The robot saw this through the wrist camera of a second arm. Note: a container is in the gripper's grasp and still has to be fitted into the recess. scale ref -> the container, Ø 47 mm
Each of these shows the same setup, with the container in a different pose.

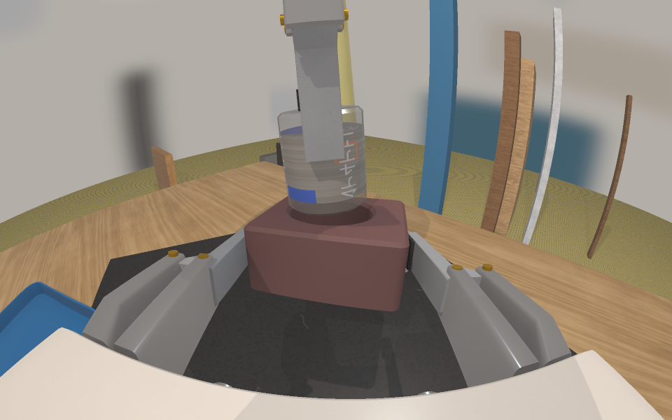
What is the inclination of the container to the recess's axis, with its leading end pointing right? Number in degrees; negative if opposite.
6

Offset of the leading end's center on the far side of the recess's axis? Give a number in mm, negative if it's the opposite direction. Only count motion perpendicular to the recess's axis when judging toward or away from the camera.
6.3

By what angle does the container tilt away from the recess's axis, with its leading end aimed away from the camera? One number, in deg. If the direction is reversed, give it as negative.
8
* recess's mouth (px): x=331, y=209
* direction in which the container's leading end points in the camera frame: [0.07, 0.90, 0.43]
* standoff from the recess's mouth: 4.1 mm

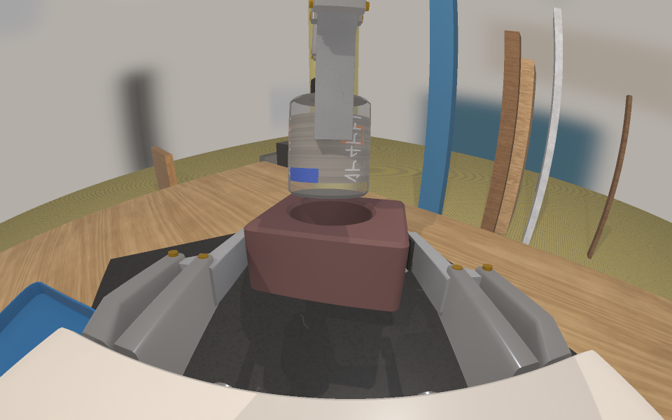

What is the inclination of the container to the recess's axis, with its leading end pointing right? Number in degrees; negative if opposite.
0

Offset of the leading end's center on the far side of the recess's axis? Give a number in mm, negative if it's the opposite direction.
2.6

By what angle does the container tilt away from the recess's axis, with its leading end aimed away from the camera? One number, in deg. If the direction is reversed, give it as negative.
-6
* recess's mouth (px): x=331, y=209
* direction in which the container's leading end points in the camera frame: [-0.02, 0.98, 0.20]
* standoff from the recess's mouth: 9.1 mm

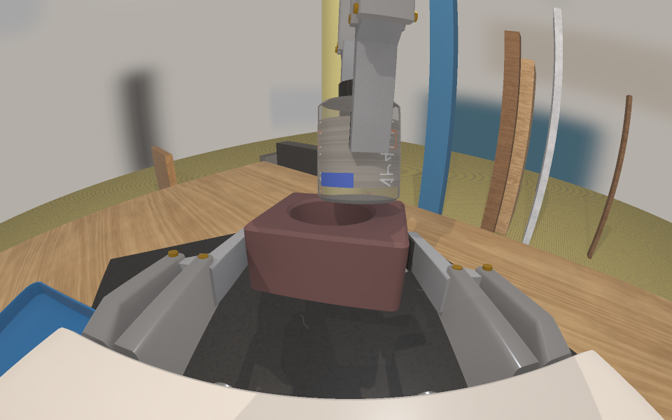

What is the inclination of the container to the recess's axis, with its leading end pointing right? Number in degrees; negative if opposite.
2

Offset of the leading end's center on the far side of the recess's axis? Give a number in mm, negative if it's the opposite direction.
-0.8

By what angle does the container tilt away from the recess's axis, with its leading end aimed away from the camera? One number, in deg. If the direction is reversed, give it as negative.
-8
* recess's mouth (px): x=331, y=209
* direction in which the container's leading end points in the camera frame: [0.00, 0.99, 0.17]
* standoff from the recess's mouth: 7.4 mm

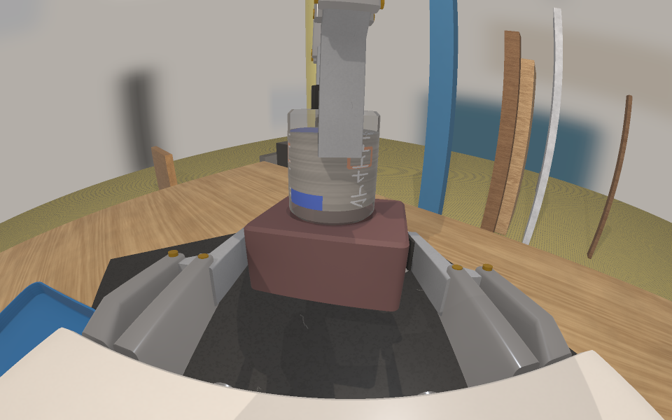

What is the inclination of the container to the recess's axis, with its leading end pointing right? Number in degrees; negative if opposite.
0

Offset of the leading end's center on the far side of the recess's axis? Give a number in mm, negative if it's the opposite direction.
-7.1

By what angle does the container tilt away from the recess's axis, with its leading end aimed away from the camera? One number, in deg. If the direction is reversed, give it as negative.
4
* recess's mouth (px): x=331, y=209
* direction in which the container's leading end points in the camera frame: [-0.03, 0.93, 0.38]
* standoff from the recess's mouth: 2.6 mm

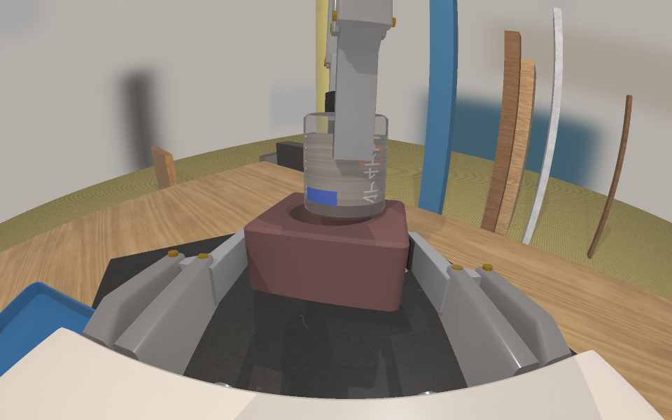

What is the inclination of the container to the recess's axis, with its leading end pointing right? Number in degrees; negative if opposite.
1

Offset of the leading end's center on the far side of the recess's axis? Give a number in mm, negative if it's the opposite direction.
1.2

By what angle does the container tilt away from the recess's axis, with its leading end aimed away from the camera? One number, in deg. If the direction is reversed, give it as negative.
-1
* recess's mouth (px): x=331, y=209
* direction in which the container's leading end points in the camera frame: [-0.01, 0.96, 0.30]
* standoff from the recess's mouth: 0.6 mm

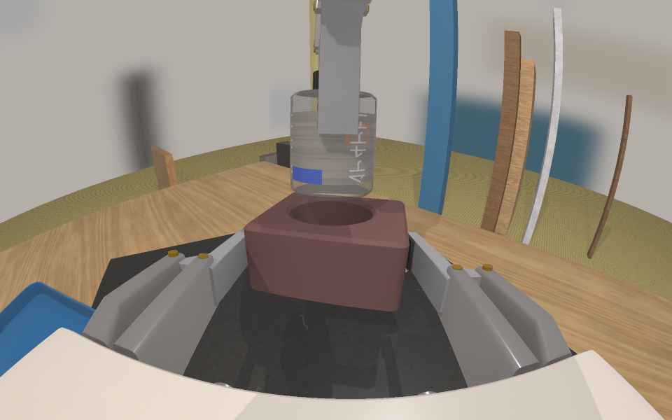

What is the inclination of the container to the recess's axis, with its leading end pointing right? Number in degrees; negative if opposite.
0

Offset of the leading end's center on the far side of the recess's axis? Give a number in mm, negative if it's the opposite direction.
0.0

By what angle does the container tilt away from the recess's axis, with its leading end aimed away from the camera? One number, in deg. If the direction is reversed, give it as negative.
0
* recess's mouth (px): x=331, y=209
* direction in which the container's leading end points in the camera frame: [-0.02, 0.95, 0.31]
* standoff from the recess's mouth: 11.7 mm

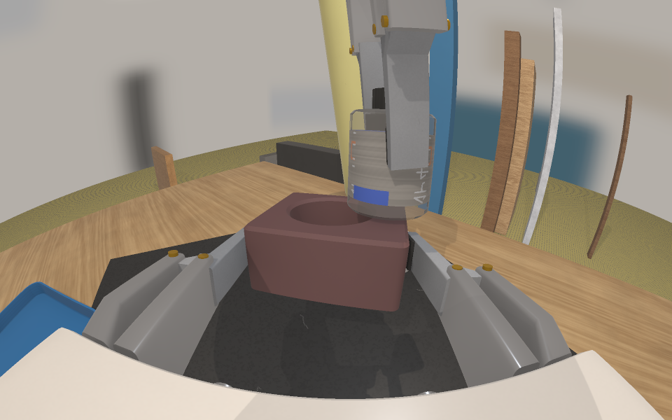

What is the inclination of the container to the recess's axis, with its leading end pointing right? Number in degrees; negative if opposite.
0

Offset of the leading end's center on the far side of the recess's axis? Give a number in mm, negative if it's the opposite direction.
-0.4

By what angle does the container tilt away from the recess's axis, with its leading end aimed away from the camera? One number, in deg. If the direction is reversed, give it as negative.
0
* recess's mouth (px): x=331, y=209
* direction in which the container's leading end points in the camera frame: [-0.02, 0.95, 0.31]
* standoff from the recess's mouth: 3.0 mm

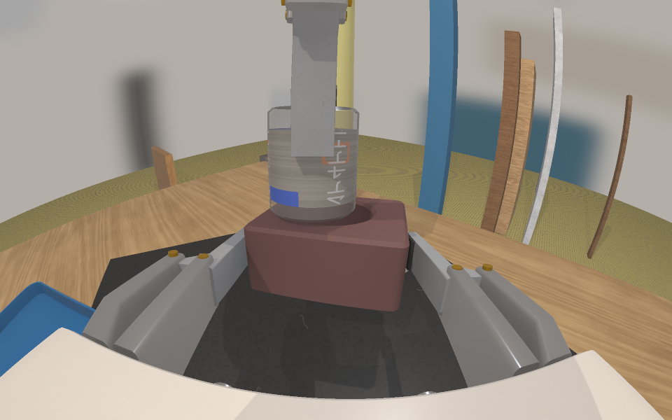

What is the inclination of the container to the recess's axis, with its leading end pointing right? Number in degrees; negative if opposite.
0

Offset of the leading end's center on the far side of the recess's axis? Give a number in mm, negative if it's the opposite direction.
-8.3

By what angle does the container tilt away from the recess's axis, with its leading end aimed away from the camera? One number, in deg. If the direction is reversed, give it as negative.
1
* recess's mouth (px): x=331, y=209
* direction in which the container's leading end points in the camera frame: [-0.03, 0.95, 0.32]
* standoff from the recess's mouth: 3.2 mm
